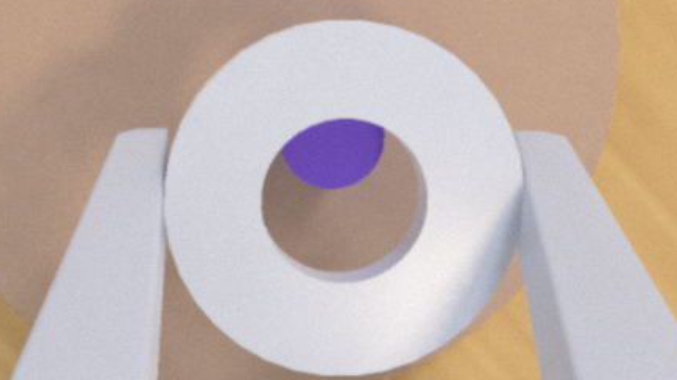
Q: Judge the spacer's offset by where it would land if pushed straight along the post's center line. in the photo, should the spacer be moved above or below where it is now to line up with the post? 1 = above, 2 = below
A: 1

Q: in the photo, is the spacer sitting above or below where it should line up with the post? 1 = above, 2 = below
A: 2

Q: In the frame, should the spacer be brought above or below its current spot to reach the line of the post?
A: Above

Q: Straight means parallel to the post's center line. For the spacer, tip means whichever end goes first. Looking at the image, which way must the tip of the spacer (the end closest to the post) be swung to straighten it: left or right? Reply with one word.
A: right

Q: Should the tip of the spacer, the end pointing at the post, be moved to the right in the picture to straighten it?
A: Yes
